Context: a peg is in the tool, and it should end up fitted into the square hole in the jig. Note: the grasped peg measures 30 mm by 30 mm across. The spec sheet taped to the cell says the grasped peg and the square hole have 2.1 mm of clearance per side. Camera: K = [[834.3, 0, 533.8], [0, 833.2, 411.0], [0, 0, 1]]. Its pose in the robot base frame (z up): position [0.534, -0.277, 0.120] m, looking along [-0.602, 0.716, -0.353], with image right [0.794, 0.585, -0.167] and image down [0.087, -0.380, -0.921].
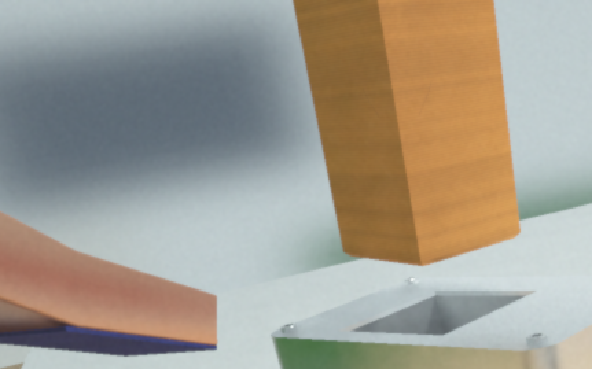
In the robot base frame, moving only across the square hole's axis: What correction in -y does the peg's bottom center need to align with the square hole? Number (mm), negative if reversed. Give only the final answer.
-4
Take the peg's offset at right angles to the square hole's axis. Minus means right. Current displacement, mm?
-2 mm
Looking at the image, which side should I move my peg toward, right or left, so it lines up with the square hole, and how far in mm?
Left, 2 mm
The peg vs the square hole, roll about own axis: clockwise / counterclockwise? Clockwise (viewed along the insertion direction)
Clockwise
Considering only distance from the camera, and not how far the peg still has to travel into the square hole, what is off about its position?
It is too close to the camera
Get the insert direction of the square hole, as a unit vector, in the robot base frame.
[0.00, 0.00, -1.00]
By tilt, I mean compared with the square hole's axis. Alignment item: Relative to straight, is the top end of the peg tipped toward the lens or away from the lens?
The top end is tipped 3° toward the lens.
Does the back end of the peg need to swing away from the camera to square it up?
Yes
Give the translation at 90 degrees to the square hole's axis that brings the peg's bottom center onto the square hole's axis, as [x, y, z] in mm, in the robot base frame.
[-6.3, 3.7, 0.0]
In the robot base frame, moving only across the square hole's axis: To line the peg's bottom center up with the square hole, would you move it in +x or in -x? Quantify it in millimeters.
-x, 6 mm
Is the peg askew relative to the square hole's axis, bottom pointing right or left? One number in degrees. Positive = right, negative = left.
-3
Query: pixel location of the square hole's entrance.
(438, 310)
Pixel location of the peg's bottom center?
(432, 247)
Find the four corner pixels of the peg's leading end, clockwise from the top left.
(351, 256), (440, 231), (514, 238), (422, 266)
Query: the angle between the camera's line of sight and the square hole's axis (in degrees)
77°
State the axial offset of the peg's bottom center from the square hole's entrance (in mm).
17 mm
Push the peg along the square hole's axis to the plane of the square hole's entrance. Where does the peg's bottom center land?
(446, 315)
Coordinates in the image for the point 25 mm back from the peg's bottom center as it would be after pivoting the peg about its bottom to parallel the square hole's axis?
(409, 138)
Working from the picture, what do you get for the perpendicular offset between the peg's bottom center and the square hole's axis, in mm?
7 mm
